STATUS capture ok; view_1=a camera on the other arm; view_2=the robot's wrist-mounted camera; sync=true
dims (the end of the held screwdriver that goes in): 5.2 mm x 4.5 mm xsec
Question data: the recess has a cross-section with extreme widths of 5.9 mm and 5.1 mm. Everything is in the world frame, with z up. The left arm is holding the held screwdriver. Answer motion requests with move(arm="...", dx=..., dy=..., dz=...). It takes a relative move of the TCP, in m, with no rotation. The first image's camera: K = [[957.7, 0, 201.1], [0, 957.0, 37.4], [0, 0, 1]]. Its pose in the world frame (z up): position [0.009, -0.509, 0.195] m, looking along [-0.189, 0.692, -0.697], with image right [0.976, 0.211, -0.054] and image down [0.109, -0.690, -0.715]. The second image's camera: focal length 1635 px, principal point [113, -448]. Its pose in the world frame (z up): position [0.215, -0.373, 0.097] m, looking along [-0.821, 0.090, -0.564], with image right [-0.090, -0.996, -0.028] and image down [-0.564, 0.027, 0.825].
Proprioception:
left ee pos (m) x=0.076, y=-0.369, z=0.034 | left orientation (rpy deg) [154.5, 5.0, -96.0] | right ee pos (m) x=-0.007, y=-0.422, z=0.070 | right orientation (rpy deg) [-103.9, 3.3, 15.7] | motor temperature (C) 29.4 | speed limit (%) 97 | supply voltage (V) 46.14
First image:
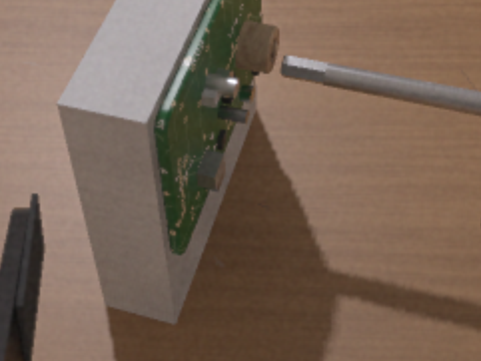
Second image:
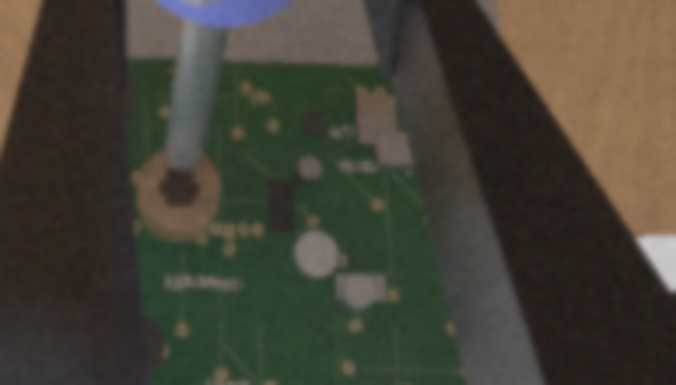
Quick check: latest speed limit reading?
97%
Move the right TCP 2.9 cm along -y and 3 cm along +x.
move(arm="right", dx=0.030, dy=-0.029, dz=0.000)
